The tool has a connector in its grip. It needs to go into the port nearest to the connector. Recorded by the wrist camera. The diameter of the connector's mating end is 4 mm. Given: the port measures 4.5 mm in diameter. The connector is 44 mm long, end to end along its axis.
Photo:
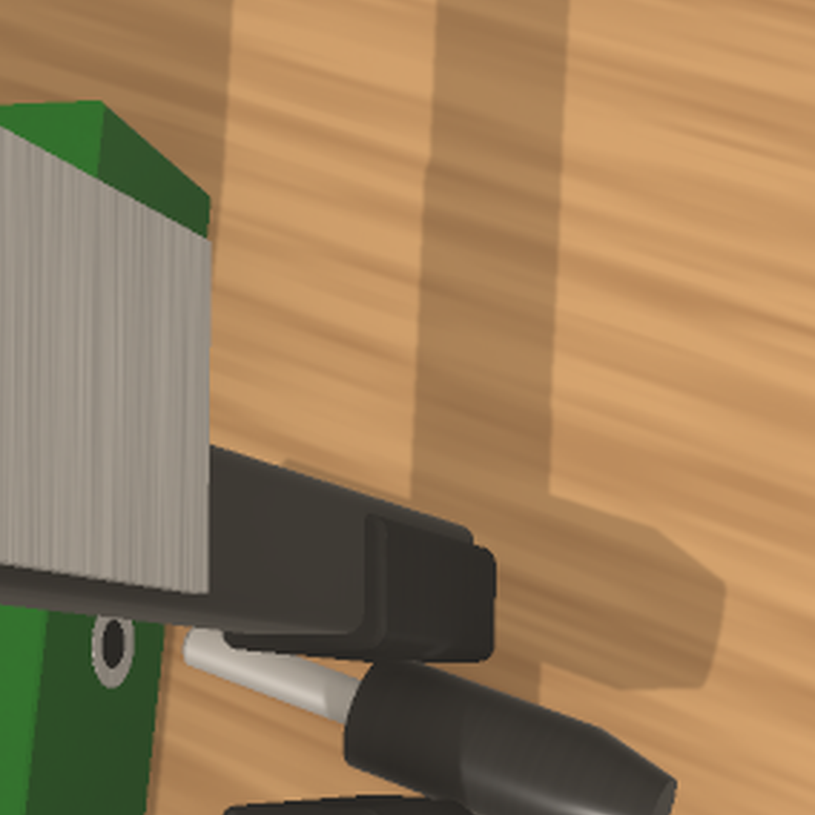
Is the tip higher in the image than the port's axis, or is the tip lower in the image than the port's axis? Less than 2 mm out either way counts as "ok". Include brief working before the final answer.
Tip at x=191, y=641, port at x=113, y=644
Gap along the axis ≈ 9.7 mm
Pushed straight in, it lands at x=92, y=636
Its miss has a component of 6.8 px up in the image
Scale that way ≈ 11.16 px/mm
Offset = 6.8 / 11.16 = 0.6 mm
Final answer: ok
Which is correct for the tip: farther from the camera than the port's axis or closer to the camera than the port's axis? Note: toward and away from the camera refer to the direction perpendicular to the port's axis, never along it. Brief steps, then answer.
Tip at x=191, y=641, port at x=113, y=644
Gap along the axis ≈ 9.7 mm
Pushed straight in, it lands at x=92, y=636
Its miss has a component of 21.2 px closer to the camera
Scale that way ≈ 5.33 px/mm
Offset = 21.2 / 5.33 = 4.0 mm
Final answer: closer
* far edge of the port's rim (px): x=124, y=644
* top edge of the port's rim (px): x=114, y=619
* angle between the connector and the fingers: 90°
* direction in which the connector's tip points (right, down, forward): [-0.88, -0.33, 0.34]
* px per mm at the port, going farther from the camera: 5.2
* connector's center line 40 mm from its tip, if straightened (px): x=642, y=667
